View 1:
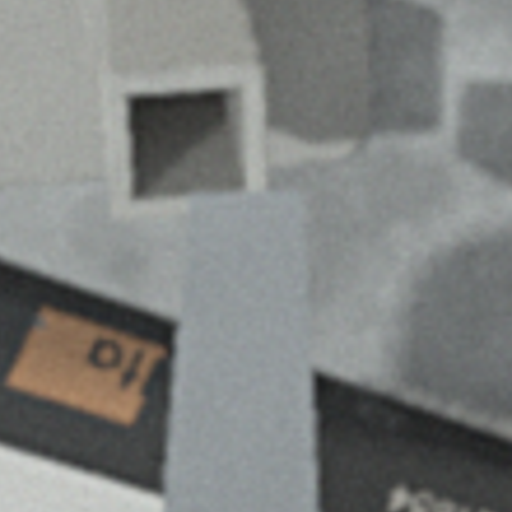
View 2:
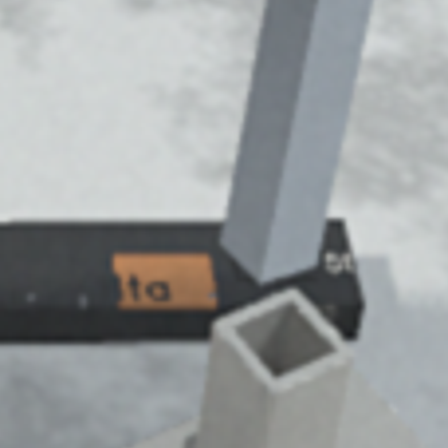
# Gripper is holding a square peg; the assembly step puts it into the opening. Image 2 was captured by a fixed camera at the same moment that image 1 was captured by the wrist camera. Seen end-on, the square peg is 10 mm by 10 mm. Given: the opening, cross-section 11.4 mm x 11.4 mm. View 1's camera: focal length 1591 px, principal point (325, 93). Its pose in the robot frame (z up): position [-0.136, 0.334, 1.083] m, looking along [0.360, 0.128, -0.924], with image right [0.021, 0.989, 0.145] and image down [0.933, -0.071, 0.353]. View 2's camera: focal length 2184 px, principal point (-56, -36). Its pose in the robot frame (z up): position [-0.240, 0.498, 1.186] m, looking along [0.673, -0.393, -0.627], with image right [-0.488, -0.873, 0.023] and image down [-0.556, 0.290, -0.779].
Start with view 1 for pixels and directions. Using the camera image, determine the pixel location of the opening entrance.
(187, 144)

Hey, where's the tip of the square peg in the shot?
(248, 240)

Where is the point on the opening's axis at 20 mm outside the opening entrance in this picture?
(202, 232)

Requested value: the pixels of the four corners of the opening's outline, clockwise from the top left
(126, 95), (242, 87), (246, 192), (133, 201)

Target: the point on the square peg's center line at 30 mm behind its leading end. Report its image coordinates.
(244, 453)

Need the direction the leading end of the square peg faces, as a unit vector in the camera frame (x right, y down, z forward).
[-0.03, -0.43, 0.90]

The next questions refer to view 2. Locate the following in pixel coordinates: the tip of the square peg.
(267, 253)

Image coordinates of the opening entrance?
(283, 338)

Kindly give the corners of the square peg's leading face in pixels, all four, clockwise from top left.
(220, 242), (274, 225), (316, 265), (260, 283)

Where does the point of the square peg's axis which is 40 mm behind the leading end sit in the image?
(314, 22)

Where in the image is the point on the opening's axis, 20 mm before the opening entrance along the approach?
(300, 245)

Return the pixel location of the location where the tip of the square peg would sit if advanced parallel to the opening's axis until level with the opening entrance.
(253, 339)

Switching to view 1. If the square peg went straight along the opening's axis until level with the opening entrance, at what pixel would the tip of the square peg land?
(230, 160)

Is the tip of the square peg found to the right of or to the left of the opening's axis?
Right

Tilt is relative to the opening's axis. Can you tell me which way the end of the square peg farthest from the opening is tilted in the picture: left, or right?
Left

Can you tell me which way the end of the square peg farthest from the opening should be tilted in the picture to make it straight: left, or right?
Right

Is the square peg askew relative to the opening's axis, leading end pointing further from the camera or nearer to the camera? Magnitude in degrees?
Nearer, 4°

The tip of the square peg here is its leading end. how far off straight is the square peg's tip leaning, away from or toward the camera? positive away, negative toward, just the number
-4°

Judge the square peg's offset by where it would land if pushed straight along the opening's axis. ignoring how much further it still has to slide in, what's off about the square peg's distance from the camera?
it's too far

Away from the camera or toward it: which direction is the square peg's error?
Away from the camera.
